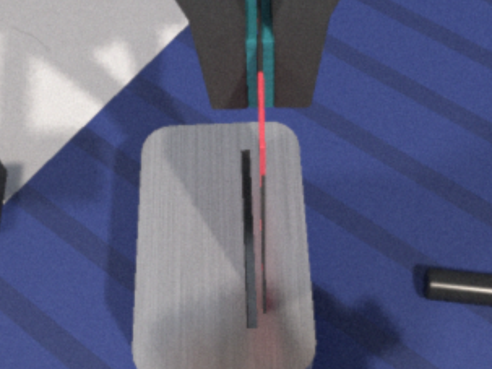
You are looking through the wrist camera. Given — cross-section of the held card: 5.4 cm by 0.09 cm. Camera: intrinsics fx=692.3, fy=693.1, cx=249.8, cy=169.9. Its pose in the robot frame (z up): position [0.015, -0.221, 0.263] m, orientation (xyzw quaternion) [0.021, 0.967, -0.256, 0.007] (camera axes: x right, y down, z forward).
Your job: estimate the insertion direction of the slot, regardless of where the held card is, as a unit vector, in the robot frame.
[0.00, 0.00, -1.00]

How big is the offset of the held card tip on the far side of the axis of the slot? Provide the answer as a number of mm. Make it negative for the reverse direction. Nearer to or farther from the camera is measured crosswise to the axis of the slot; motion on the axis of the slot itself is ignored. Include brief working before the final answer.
Tip at (262,223), slot at (248,232)
Gap along the axis ≈ 0.2 mm
Pushed straight in, it lands at (262,223)
Its miss has a component of 8.7 px further from the camera
Scale that way ≈ 3.15 px/mm
Offset = 8.7 / 3.15 = 2.8 mm
Final answer: 2.8

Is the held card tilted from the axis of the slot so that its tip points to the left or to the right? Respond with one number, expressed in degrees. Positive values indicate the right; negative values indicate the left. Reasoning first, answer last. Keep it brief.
Tip at (262,223)
50 mm back along its center line: (261,128)
If it were straight, that would be at (260,129)
The difference has a component of 0.7 px to the right
At about 4.4 px/mm, that's 0.7 / 4.4 = 0.2 mm
Its tail end leans asin(0.2 / 50) = 0° that way
Final answer: 0

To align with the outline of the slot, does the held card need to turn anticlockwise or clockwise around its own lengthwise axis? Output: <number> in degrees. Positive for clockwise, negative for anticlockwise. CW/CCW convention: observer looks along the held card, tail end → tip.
-1

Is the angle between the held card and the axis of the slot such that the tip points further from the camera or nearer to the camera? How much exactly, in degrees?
0°

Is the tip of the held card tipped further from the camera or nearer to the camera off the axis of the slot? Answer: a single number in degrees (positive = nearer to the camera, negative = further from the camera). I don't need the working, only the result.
0

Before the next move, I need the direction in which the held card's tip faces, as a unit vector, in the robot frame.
[0.00, 0.00, -1.00]

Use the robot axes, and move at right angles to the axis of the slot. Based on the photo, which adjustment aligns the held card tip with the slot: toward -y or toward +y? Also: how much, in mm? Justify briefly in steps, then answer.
Move to the right ≈ -4.1 mm, along [-1.00, 0.00, 0.00]
Move further from the camera ≈ -2.8 mm, along [0.00, -1.00, 0.00]
y: -4.1 × 0.0 + -2.8 × -1.0 = 2.8 mm
Final answer: 2.8 mm +y
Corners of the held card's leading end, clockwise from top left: (259,148), (262,147), (265,308), (262,308)
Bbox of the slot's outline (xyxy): [240, 149, 257, 328]
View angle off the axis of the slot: 24°
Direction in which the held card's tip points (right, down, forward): [0.02, 0.50, 0.87]
